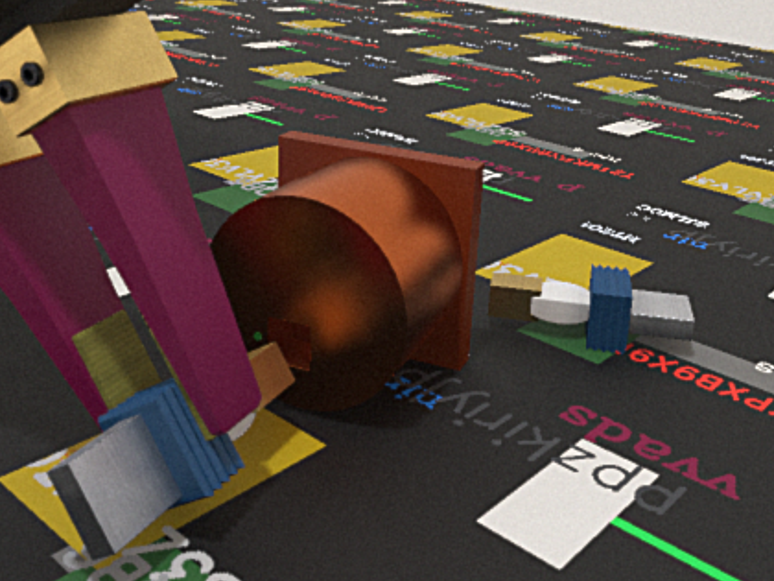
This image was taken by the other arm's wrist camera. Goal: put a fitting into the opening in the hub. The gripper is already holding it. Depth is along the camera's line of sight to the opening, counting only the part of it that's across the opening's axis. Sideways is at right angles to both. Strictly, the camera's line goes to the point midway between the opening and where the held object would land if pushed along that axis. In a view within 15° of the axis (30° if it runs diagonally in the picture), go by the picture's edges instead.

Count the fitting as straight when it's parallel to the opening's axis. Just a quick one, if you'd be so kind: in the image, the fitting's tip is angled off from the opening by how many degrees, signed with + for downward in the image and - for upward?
+2°
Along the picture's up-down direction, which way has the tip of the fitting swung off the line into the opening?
Downward
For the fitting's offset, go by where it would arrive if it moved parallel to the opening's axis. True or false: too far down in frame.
True
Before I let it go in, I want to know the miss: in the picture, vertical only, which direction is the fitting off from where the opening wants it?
Down
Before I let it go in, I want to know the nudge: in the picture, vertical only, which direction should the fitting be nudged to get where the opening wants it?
Up
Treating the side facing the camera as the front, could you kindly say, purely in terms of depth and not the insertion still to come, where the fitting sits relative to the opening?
Behind it
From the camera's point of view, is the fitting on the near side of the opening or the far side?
The far side.
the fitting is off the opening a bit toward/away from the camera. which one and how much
away, 1 mm
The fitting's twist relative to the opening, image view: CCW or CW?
CCW
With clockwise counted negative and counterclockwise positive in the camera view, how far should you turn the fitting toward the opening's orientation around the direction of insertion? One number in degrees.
-33°
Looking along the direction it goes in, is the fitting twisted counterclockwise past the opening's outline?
Yes.
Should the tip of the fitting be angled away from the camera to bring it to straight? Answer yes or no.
yes
